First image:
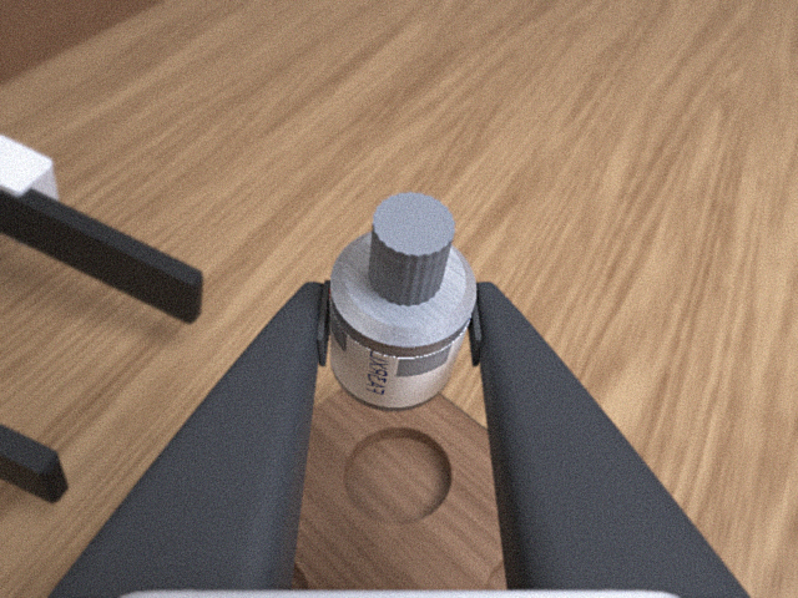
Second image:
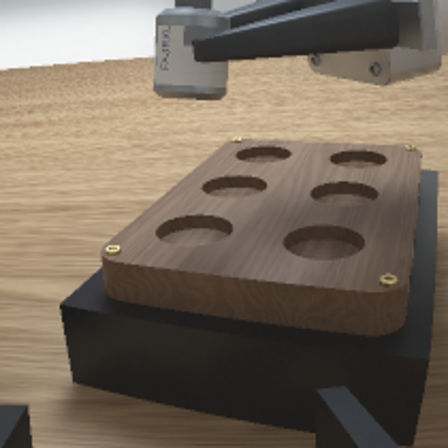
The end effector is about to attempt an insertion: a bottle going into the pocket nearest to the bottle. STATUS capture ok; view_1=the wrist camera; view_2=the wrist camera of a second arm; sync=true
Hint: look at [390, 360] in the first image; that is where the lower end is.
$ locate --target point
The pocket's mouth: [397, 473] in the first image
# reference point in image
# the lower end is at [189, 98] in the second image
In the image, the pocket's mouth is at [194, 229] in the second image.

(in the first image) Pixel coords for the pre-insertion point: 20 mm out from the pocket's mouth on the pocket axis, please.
[395, 424]
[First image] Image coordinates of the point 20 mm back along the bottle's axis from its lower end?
[401, 299]
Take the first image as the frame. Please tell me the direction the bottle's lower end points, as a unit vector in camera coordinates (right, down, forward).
[-0.09, 0.56, 0.82]
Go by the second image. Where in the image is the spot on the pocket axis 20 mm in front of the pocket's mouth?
[190, 170]
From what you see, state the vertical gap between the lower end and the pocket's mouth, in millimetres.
42.8
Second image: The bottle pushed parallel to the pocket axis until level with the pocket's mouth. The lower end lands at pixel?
[198, 229]
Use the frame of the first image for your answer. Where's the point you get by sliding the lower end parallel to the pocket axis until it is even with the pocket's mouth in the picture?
[396, 478]
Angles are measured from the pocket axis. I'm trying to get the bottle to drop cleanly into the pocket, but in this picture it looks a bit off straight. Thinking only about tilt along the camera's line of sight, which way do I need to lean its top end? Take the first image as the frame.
Away from the camera
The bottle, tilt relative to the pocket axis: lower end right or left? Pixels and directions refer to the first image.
Left
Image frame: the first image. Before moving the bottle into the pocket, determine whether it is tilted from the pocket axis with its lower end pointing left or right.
Left
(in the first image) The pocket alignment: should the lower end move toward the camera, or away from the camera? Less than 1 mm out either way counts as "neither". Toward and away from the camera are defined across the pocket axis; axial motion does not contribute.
Away
